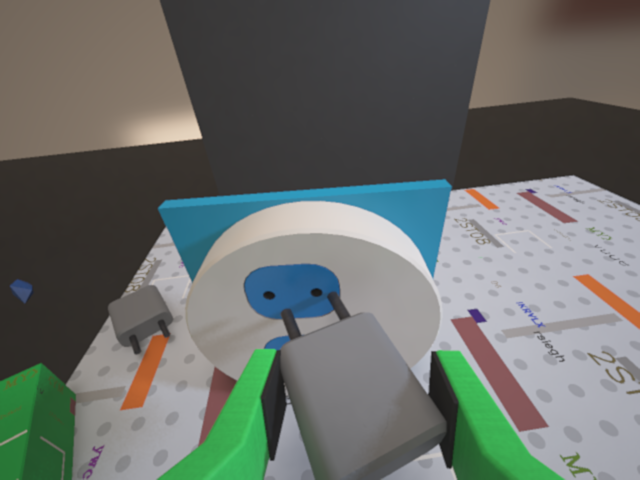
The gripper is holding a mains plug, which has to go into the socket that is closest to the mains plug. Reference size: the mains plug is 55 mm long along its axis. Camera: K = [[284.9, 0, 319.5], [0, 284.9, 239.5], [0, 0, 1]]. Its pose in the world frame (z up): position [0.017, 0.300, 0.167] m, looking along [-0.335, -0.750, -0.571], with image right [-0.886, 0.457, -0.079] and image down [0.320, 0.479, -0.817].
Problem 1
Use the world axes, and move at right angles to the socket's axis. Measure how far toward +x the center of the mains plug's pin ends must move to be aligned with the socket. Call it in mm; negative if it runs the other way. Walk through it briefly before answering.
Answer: Move to the right ≈ -6.6 mm, along [-0.88, 0.45, -0.17]
Move further from the camera ≈ 0.5 mm, along [0.15, -0.07, -0.99]
x: -6.6 × -0.88 + 0.5 × 0.15 = 5.9 mm
So: +5.9

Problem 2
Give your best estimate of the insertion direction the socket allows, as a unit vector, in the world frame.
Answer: [-0.45, -0.89, 0.00]

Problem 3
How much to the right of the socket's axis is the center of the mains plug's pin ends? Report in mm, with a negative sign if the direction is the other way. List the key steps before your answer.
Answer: Tip at [309, 302], socket at [292, 294]
Gap along the axis ≈ 4.6 mm
Pushed straight in, it lands at [309, 294]
Its miss has a component of 16.7 px to the right
Scale that way ≈ 2.51 px/mm
Offset = 16.7 / 2.51 = 6.7 mm
So: +6.7

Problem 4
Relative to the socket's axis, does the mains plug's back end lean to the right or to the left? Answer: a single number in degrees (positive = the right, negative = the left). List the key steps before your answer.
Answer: Tip at [309, 302]
50 mm back along its center line: [378, 444]
If it were straight, that would be at [303, 458]
The difference has a component of 75.8 px to the right
At about 3.97 px/mm, that's 75.8 / 3.97 = 19.1 mm
Its back end leans asin(19.1 / 50) = 22° that way, so its tip points to the left
So: +22

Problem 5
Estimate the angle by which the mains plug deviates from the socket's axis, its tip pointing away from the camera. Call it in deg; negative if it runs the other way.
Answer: -1

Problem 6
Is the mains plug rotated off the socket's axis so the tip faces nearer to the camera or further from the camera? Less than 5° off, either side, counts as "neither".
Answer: neither

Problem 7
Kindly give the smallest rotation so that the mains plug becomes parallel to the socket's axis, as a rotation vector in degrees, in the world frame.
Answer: [4, -2, -22]

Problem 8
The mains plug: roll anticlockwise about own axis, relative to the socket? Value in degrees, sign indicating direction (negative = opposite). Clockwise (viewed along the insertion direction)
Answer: 0

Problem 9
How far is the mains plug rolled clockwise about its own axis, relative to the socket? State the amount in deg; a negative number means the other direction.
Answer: 0

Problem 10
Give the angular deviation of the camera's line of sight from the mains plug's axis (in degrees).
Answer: 53°

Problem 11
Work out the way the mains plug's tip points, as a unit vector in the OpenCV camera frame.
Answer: [-0.38, -0.57, 0.73]

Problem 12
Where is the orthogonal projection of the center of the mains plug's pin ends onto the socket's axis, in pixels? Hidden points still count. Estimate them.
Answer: [291, 302]
